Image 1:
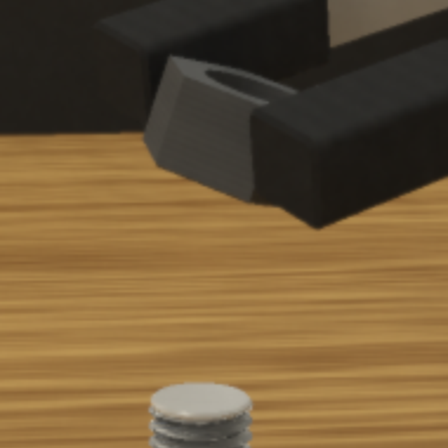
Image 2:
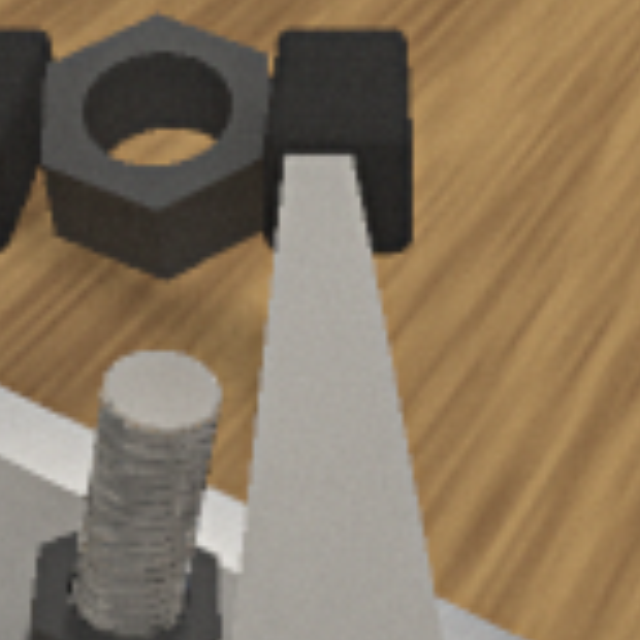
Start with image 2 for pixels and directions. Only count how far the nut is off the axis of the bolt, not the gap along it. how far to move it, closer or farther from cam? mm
farther, 1.4 mm
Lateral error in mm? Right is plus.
-2.2 mm
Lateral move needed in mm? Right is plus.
2.2 mm
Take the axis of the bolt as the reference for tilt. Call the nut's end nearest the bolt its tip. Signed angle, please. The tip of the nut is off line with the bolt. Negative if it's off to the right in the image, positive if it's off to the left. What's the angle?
-10°
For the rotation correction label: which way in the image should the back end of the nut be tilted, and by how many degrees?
Right, 10°
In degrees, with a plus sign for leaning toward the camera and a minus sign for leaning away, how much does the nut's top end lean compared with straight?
+15°
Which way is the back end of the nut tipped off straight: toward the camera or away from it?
The back end is tipped toward the camera.
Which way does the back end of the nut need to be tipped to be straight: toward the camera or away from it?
The back end needs to be tipped away from the camera.
